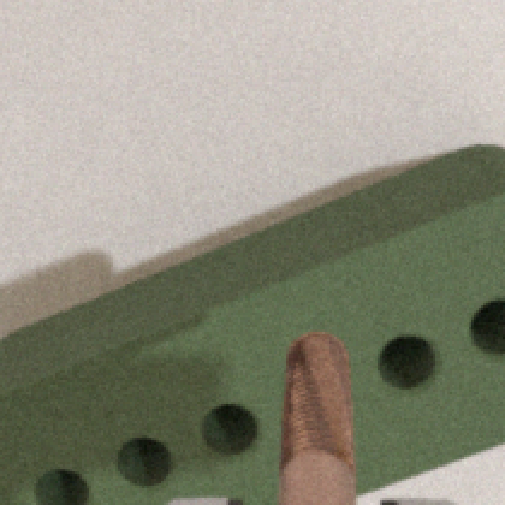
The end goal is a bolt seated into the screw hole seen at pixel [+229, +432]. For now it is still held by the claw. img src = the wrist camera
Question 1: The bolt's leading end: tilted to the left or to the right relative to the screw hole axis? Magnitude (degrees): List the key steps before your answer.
Leading end at (317, 358)
30 mm back along its center line: (317, 494)
If it were straight, that would be at (338, 467)
The difference has a component of 22.3 px to the left
At about 10.12 px/mm, that's 22.3 / 10.12 = 2.2 mm
Its rear end leans asin(2.2 / 30) = 4° that way, so its leading end points to the right
Answer: 4° right
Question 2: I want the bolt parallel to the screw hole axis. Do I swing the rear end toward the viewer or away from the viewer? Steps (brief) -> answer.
Leading end at (317, 358)
30 mm back along its center line: (317, 494)
If it were straight, that would be at (338, 467)
The difference has a component of 26.2 px away from the viewer
At about 8.96 px/mm, that's 26.2 / 8.96 = 2.9 mm
Its rear end leans asin(2.9 / 30) = 6° that way, so its leading end points toward the viewer
Answer: toward
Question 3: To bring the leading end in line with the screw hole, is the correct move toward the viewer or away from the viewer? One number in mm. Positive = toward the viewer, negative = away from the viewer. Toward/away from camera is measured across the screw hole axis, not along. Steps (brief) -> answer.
Leading end at (317, 358), screw hole at (229, 432)
Gap along the axis ≈ 35.0 mm
Pushed straight in, it lands at (301, 278)
Its miss has a component of 148.6 px toward the viewer
Scale that way ≈ 5.84 px/mm
Offset = 148.6 / 5.84 = 25.4 mm
Answer: -25.4
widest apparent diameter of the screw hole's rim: 57 px
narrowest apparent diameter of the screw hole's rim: 51 px
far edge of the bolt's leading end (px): (318, 385)
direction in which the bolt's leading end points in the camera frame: [0.07, -0.49, 0.87]
